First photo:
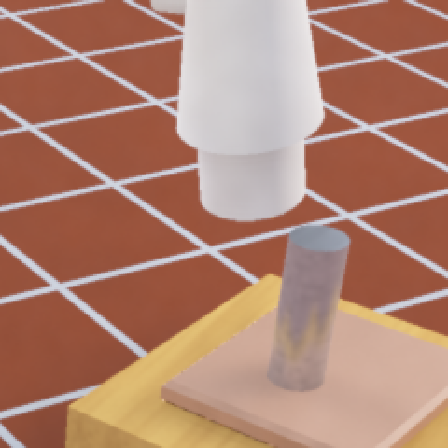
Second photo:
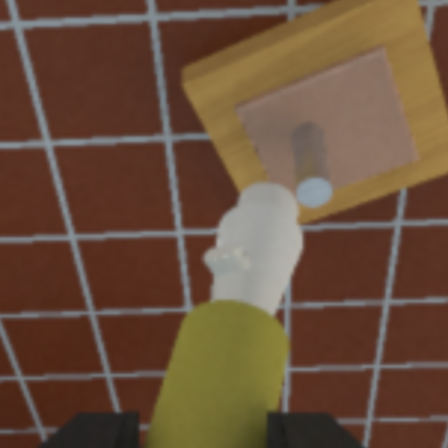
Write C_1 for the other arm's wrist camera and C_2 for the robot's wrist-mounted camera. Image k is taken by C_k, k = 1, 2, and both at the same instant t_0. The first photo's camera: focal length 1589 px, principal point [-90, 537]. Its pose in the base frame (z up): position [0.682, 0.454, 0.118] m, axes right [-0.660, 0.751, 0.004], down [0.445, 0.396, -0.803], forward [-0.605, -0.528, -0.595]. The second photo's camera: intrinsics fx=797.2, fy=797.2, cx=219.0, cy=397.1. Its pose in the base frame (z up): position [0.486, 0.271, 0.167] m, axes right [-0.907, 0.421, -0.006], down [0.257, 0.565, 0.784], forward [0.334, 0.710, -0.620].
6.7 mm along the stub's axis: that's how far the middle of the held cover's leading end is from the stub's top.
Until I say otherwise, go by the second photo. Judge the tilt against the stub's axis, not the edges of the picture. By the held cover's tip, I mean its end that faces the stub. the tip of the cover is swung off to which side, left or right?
right
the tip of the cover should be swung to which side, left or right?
left
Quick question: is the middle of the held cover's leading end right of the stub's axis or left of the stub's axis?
Left
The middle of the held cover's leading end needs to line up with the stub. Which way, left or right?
Right
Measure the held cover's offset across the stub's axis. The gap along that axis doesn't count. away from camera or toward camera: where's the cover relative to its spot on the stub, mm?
toward camera, 2.8 mm
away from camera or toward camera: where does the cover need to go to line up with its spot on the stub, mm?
away from camera, 2.8 mm
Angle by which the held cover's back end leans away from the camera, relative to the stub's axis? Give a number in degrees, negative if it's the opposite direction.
-2
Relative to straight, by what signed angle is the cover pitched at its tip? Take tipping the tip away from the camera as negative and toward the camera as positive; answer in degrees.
-2°
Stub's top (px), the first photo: [319, 238]
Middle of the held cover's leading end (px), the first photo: [252, 196]
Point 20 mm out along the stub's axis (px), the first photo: [346, 81]
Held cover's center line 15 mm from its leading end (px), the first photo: [247, 79]
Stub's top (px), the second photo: [314, 192]
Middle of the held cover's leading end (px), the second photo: [268, 207]
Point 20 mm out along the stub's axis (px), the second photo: [321, 257]
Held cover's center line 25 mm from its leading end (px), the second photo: [246, 291]
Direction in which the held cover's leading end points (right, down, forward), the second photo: [0.19, -0.76, 0.62]
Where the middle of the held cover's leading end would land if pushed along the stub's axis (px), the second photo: [267, 186]
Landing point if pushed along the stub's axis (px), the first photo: [245, 247]
